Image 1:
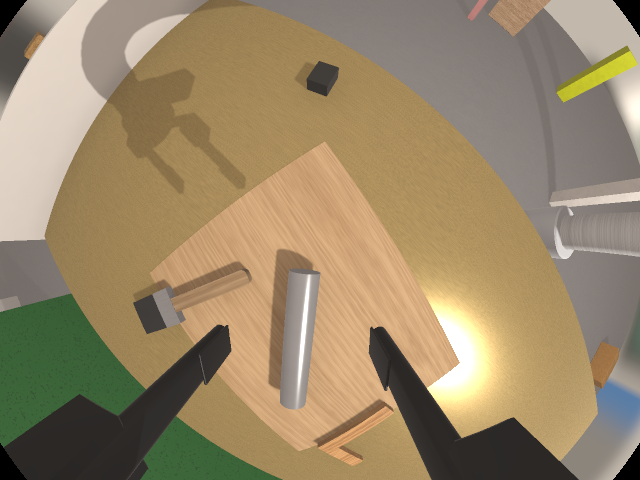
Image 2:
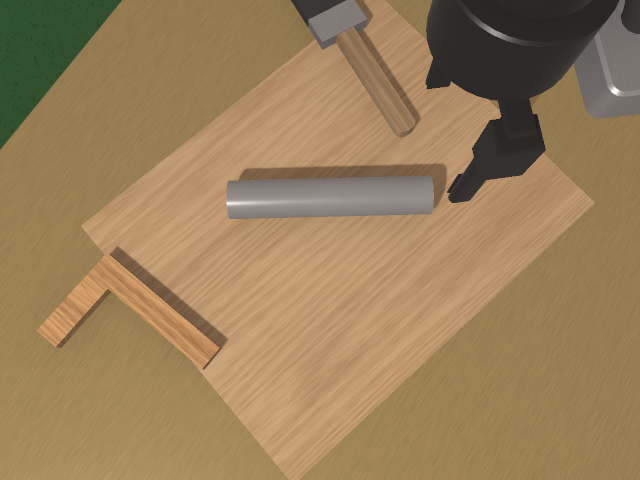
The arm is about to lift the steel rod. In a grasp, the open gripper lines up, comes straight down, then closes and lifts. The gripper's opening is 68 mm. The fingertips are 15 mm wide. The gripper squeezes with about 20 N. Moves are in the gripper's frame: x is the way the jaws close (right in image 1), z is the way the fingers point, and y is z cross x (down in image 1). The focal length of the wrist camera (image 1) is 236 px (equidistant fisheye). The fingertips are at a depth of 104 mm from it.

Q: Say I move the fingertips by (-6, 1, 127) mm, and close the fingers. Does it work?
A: No.

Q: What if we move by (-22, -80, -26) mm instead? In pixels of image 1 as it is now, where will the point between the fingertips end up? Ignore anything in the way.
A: (226, 153)

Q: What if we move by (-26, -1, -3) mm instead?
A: (243, 340)

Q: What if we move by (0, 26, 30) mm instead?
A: (303, 358)

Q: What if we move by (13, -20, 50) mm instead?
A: (322, 280)
